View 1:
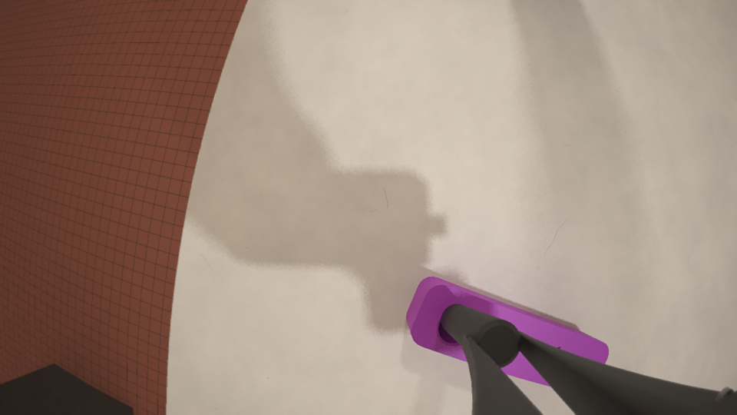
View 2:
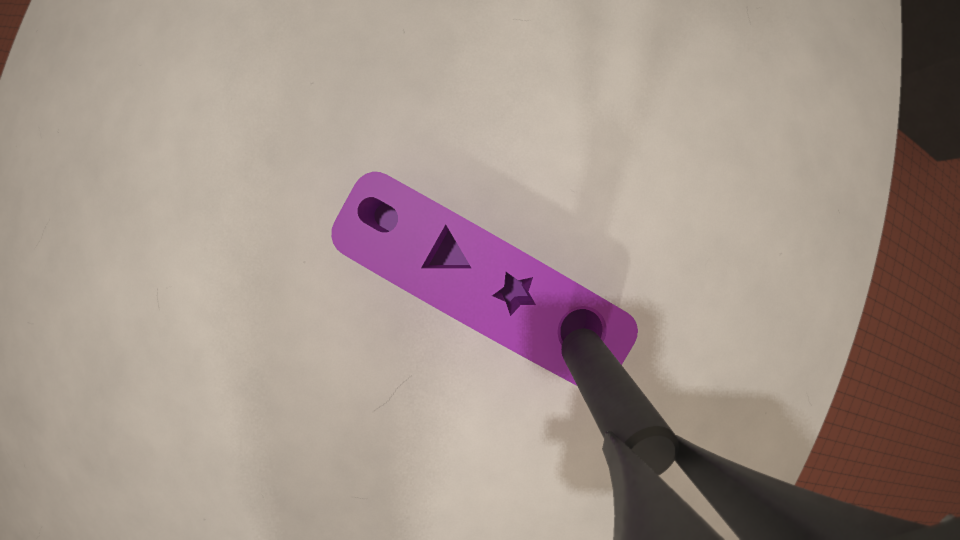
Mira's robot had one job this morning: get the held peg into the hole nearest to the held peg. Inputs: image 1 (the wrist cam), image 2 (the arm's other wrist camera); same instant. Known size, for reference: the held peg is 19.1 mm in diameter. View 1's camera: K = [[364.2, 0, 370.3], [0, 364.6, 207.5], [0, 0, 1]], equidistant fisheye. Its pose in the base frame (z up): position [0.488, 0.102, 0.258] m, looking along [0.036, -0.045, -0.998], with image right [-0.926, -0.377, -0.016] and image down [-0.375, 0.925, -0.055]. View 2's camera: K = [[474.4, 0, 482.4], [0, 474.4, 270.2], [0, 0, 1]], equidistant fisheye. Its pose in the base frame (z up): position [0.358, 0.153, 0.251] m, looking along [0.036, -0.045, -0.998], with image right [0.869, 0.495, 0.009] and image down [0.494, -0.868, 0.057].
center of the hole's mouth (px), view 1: [454, 328]
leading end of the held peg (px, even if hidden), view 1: [455, 318]
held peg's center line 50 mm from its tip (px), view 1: [473, 330]
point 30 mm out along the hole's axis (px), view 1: [465, 343]
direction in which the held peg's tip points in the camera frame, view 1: [0.06, 0.19, 0.98]
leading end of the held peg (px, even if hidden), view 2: [580, 346]
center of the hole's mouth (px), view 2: [582, 331]
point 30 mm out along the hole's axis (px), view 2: [598, 344]
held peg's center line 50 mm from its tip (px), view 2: [611, 394]
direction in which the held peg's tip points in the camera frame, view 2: [-0.03, -0.20, 0.98]
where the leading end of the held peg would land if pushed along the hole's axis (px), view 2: [579, 345]
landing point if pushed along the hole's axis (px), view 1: [455, 318]
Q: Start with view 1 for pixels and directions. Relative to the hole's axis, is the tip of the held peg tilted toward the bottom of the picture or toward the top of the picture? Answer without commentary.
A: down
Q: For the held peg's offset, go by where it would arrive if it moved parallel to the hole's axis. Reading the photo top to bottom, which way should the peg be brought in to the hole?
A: Toward the bottom
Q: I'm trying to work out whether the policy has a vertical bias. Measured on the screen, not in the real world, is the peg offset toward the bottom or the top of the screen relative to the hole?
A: Top
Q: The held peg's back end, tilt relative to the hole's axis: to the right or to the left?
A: left
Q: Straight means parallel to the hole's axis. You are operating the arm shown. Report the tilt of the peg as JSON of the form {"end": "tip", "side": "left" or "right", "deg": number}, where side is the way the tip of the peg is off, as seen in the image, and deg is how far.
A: {"end": "tip", "side": "right", "deg": 2}
